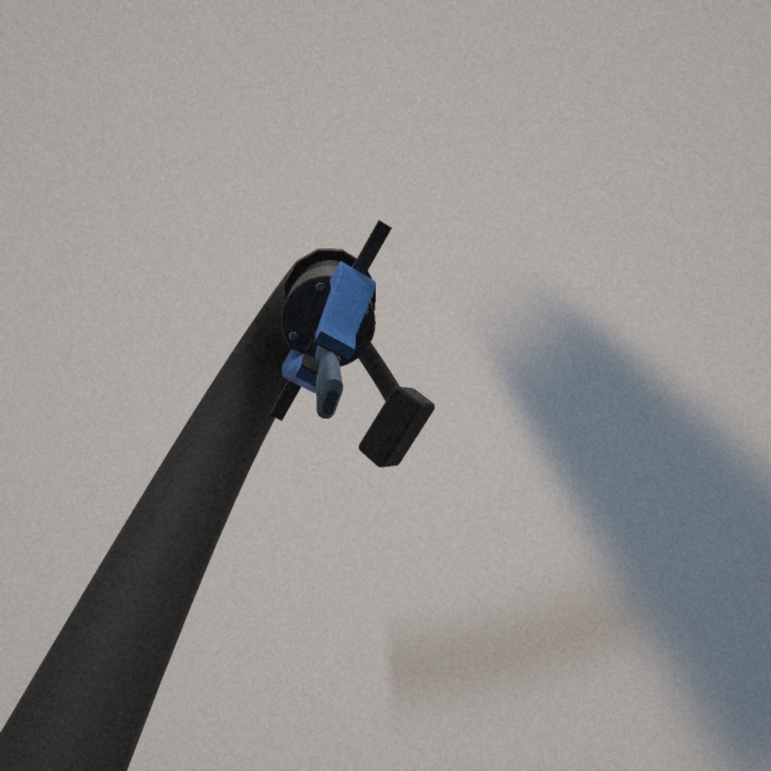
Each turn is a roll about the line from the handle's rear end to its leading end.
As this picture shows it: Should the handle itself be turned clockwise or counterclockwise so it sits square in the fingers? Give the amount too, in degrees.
clockwise, 10°
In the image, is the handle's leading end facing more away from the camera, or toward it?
toward
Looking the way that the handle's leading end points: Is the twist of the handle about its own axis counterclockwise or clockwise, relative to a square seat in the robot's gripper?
clockwise
